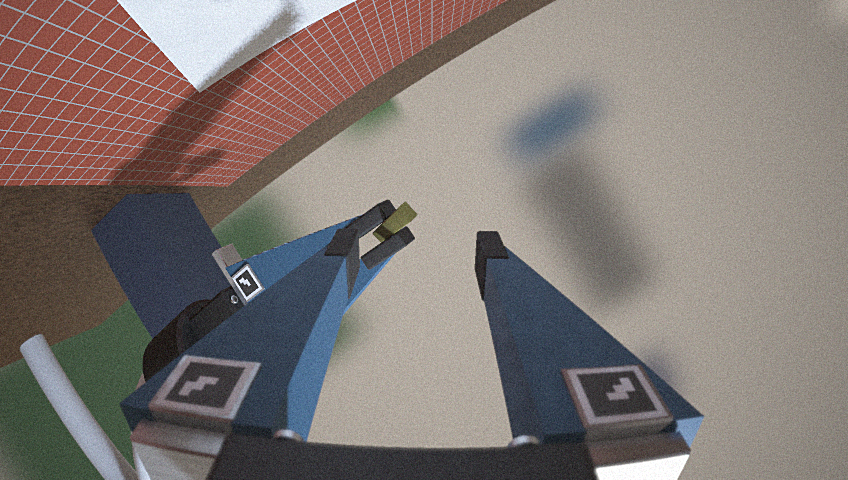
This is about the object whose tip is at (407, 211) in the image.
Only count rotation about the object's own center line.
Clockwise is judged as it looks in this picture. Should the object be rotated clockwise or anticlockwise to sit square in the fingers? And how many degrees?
clockwise, 10 degrees
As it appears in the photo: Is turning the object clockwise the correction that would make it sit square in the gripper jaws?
yes
